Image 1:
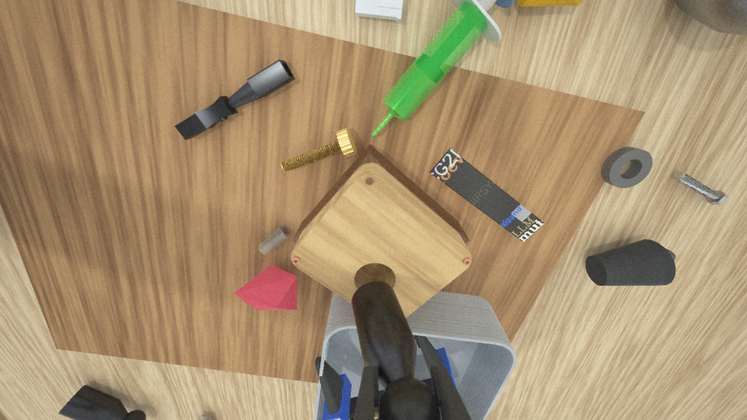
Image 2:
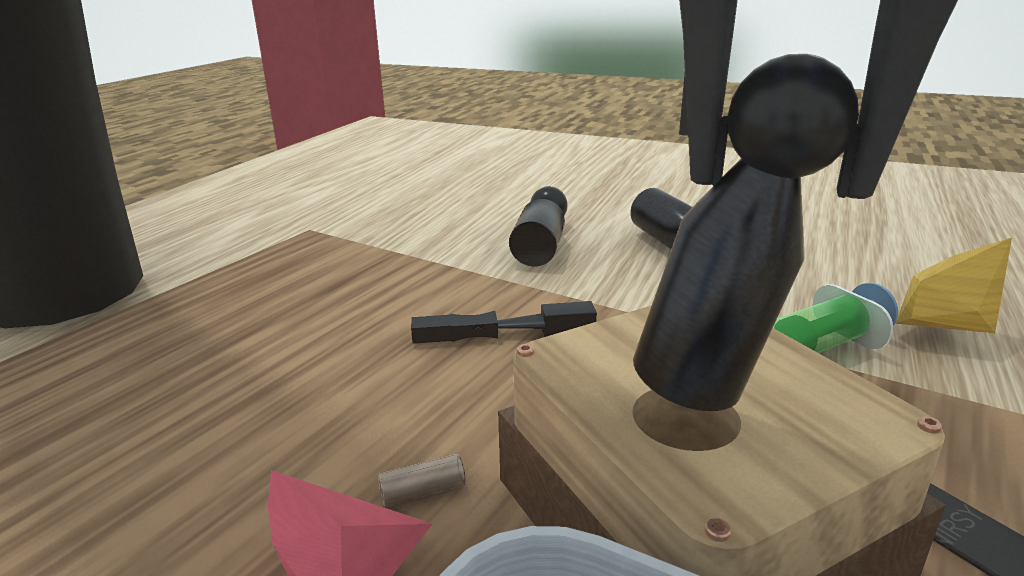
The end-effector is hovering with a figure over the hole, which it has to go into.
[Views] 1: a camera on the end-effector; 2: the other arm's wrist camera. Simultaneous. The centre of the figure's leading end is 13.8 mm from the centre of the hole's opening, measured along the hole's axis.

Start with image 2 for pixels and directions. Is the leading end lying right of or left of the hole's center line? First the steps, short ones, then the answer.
Leading end at (685, 376), hole at (685, 416)
Gap along the axis ≈ 13.8 mm
Pushed straight in, it lands at (680, 421)
Its miss has a component of 4.7 px left
Scale that way ≈ 4.07 px/mm
Offset = 4.7 / 4.07 = 1.2 mm
Answer: Left

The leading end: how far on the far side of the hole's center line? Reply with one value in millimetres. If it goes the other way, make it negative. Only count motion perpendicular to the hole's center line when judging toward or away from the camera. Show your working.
Image 2: leading end at (685, 376), hole at (685, 416)
Image 1: leading end at (373, 298), hole at (375, 280)
Let g be the gap along the axis, d the offset away from image 2's camera, and s the offset to the right in image 2
s ≈ -1.1 mm
In image 2 it looks 9.6 mm out along the axis: 0.81 g + 0.59 d = 9.6
In image 1 it looks 10.8 mm out along the axis: 0.64 g - 0.77 d - 0.05 s = 10.8
Solving: g = 13.7 mm, d = -2.6 mm
Answer: -2.6
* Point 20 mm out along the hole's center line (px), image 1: (375, 303)
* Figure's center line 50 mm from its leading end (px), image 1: (397, 376)
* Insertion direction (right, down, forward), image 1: [0.00, -0.41, 0.91]
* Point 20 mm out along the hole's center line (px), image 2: (693, 349)
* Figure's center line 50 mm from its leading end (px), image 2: (762, 187)
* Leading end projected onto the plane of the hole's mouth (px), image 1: (373, 283)
